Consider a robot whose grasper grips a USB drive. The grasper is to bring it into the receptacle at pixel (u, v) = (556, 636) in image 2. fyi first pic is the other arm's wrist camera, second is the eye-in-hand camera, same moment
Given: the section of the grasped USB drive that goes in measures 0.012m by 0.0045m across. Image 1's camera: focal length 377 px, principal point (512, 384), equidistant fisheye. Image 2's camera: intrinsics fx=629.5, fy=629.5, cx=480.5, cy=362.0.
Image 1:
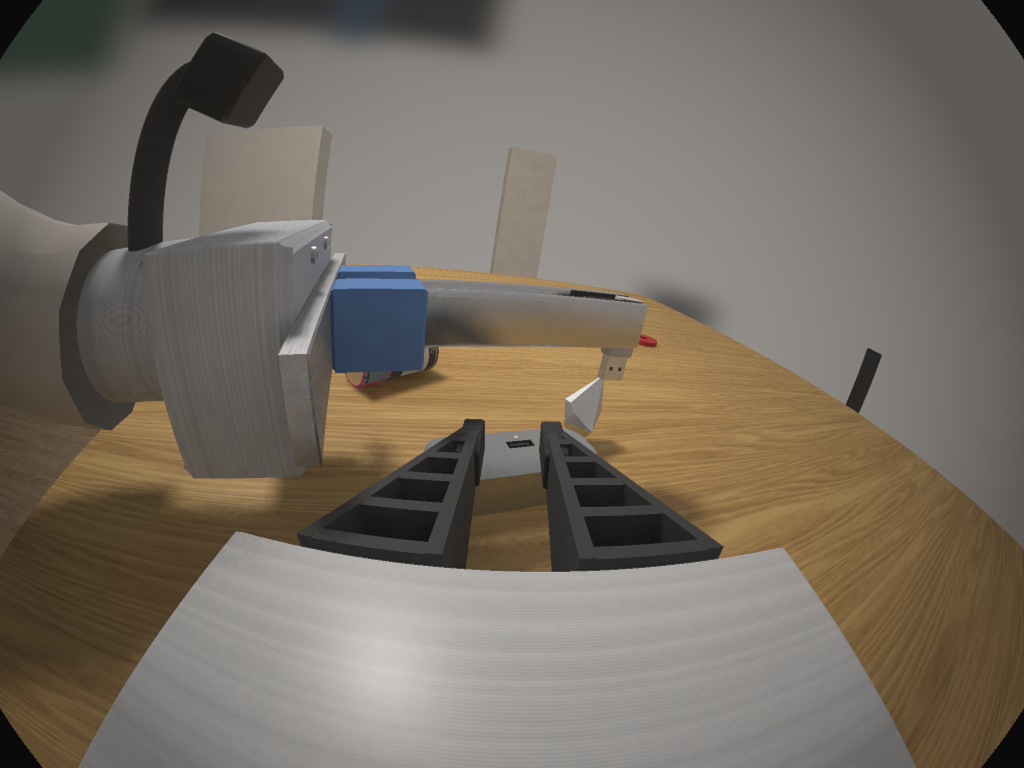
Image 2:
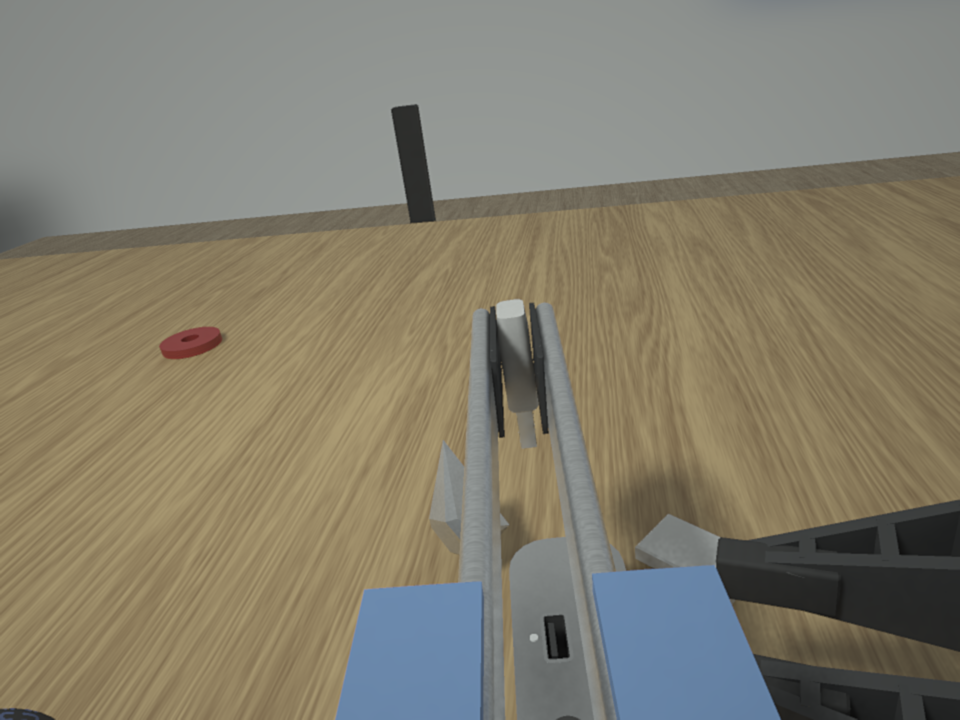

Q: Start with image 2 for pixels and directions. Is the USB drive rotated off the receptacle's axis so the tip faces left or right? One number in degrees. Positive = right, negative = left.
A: 2
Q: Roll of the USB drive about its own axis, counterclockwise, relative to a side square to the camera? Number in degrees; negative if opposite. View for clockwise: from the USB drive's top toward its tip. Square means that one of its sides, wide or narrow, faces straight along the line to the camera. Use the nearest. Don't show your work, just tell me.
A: -1
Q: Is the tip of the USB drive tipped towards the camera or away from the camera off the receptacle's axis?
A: towards
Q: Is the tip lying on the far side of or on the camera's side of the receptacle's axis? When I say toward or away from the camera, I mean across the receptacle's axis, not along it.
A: far side
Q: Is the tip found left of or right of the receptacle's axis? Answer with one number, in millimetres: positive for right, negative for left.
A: -2.0
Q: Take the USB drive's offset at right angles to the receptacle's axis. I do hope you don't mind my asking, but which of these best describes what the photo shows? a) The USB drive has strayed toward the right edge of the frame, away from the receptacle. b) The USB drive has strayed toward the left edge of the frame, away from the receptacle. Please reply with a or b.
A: b
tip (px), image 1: (609, 378)
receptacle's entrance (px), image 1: (520, 443)
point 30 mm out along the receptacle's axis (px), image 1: (531, 383)
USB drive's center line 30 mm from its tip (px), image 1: (625, 317)
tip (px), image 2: (528, 436)
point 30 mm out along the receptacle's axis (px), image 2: (547, 542)
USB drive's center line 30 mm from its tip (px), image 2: (514, 339)
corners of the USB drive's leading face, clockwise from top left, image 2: (519, 426), (534, 425), (537, 447), (521, 449)
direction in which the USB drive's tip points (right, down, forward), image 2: [0.15, 0.90, 0.41]
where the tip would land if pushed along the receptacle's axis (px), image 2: (537, 522)
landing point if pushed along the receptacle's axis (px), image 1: (593, 434)
